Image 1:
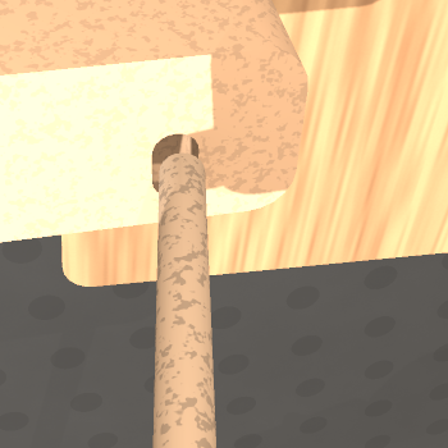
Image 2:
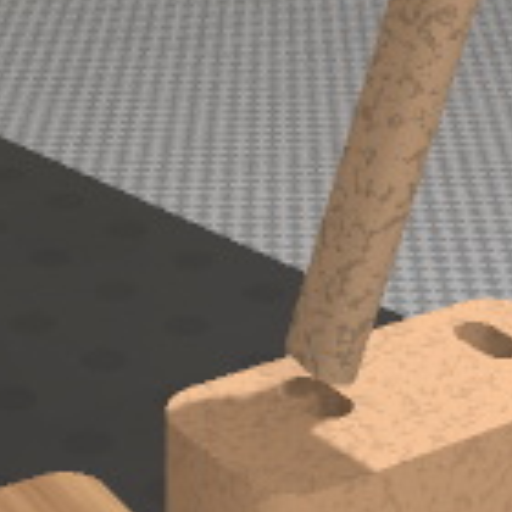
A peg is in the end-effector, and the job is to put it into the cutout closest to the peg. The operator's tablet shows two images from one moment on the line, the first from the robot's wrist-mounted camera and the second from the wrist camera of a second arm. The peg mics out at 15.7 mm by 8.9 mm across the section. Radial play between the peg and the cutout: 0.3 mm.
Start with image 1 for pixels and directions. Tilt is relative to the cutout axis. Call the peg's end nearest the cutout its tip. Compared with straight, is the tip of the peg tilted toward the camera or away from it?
The tip is tilted 10° away from the camera.

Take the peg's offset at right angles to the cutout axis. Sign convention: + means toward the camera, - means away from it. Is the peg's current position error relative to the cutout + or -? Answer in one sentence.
The error is +.

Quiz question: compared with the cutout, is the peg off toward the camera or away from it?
Toward it

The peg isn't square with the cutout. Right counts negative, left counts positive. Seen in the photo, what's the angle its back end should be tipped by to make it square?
-9°

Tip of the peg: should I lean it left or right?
Left.

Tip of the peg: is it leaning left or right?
Right.
